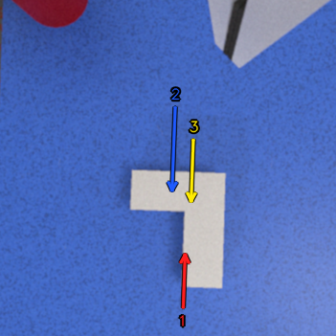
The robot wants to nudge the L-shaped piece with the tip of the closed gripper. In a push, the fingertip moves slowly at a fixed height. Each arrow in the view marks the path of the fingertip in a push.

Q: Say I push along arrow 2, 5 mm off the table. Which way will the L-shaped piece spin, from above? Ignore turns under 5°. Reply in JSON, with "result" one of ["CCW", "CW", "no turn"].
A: {"result": "CCW"}
